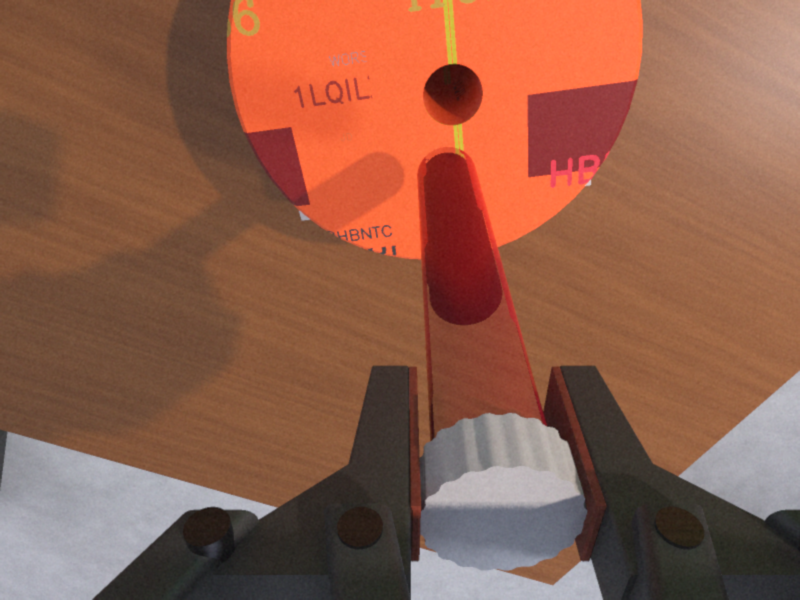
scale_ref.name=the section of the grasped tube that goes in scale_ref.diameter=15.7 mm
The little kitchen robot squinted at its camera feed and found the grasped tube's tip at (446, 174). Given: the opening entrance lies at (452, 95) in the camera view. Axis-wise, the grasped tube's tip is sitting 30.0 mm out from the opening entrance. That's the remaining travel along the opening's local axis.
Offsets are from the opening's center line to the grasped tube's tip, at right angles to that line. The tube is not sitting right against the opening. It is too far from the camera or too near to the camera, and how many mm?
Too far from the camera, by 11 mm.

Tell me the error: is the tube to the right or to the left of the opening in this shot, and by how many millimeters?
To the left, 6 millimeters

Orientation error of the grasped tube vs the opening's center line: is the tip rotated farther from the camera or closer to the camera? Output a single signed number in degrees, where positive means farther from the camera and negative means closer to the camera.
+1
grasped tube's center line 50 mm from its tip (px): (461, 269)
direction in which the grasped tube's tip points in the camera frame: [0.00, -0.57, 0.82]
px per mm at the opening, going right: 3.4
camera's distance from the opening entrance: 18.6 cm
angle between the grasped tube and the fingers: 0°
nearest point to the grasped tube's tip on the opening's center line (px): (460, 127)
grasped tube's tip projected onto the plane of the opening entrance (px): (440, 137)
